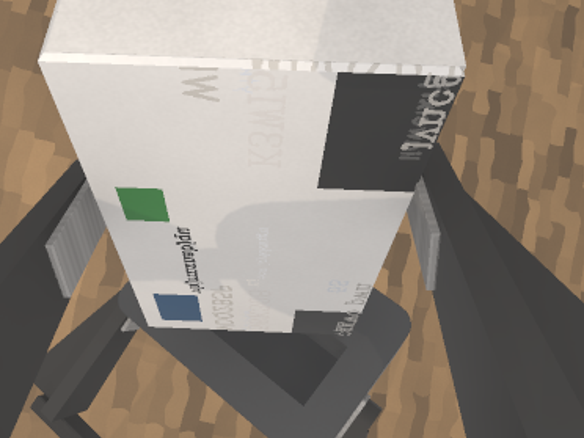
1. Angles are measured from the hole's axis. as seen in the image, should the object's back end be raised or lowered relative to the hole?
it should be lowered.

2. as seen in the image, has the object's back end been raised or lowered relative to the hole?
it's been raised.

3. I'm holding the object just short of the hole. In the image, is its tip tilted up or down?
Down

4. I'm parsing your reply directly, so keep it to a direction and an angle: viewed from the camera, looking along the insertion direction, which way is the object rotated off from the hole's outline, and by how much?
counterclockwise 37°

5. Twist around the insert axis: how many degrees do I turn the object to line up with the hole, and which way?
37°, clockwise

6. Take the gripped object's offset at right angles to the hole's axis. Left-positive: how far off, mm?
-3.2 mm

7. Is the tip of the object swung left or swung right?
It's swung left.

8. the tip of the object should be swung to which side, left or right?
right

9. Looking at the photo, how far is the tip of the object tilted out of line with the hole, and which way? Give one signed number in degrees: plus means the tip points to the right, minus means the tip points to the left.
-7°
